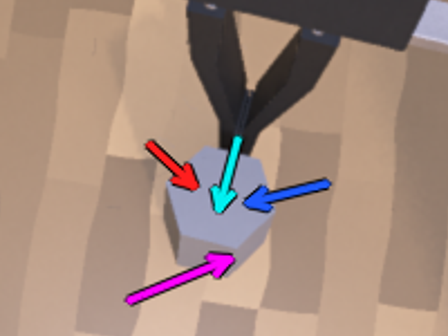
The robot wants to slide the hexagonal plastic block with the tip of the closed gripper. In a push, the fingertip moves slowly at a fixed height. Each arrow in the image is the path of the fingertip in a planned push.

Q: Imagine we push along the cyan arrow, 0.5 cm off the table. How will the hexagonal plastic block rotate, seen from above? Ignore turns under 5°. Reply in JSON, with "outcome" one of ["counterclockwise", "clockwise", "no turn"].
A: {"outcome": "no turn"}
